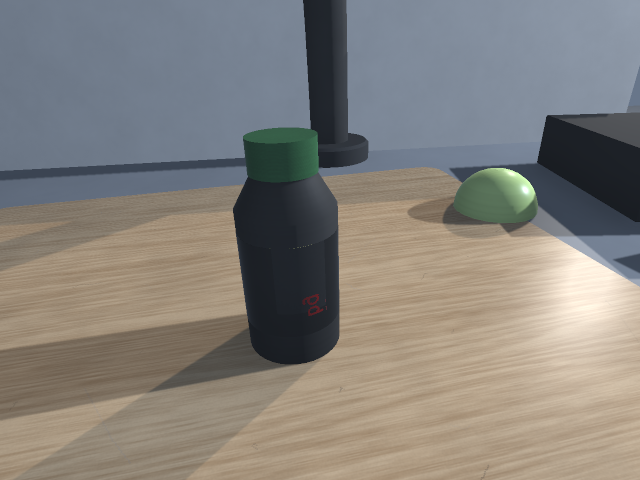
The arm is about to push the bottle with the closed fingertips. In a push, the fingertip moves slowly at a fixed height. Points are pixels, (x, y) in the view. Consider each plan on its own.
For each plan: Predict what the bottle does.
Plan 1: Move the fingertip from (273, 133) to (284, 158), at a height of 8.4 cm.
It starts to tip over.
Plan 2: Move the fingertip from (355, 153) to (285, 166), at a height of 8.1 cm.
It starts to tip over.
